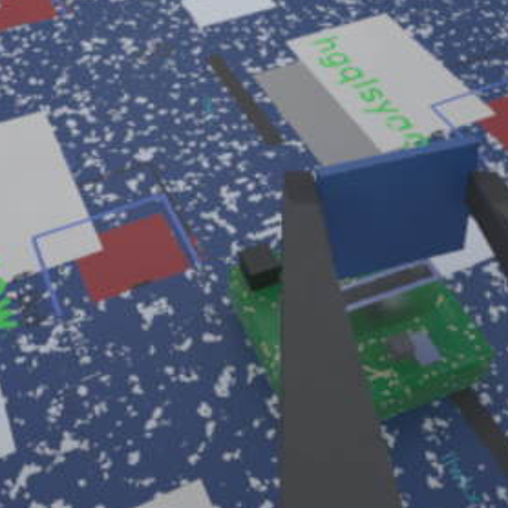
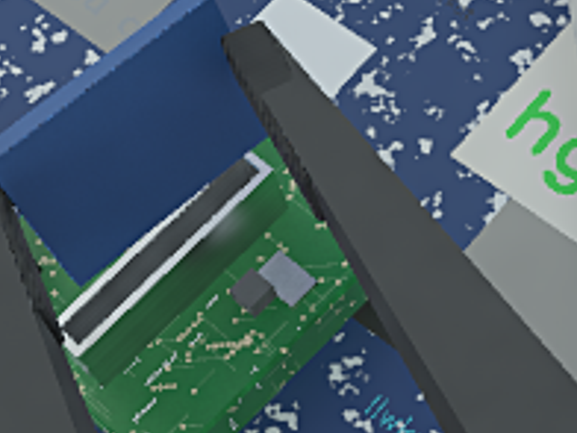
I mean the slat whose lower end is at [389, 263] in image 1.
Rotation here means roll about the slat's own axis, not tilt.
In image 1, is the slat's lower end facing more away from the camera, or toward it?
Away
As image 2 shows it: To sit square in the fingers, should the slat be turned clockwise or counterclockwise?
Clockwise
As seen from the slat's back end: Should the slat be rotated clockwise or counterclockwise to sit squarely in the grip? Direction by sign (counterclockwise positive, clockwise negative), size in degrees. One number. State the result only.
-15
